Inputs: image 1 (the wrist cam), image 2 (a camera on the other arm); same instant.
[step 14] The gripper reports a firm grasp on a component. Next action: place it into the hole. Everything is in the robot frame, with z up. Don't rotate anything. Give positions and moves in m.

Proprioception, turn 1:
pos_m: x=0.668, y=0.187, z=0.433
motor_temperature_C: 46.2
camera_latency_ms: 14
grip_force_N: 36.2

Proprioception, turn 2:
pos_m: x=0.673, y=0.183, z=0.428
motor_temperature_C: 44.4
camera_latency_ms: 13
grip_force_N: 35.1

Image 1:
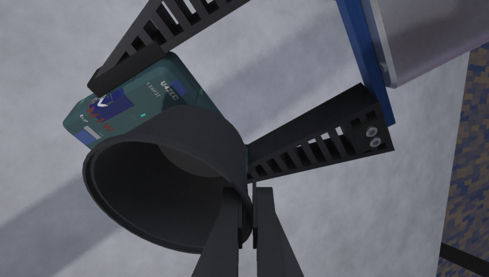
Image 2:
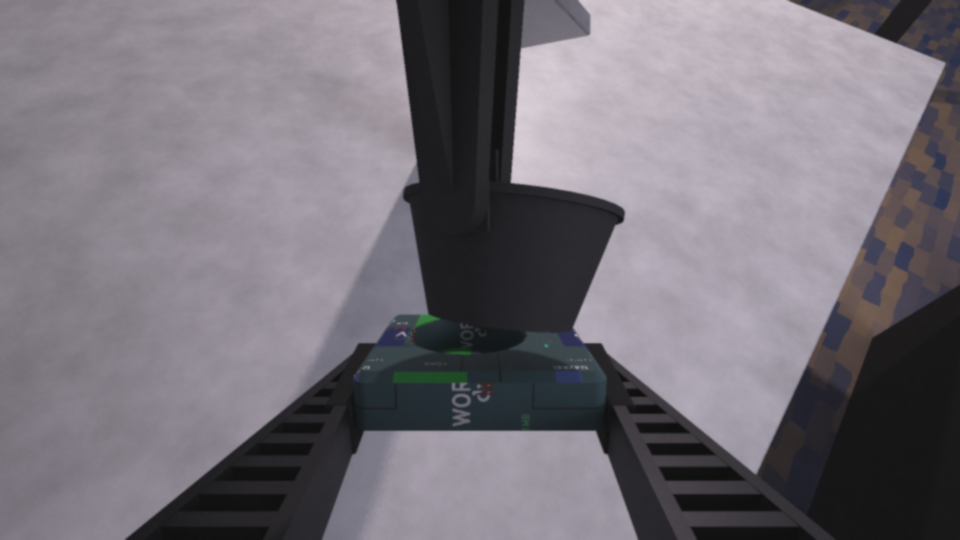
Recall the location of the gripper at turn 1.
x=0.668, y=0.187, z=0.433
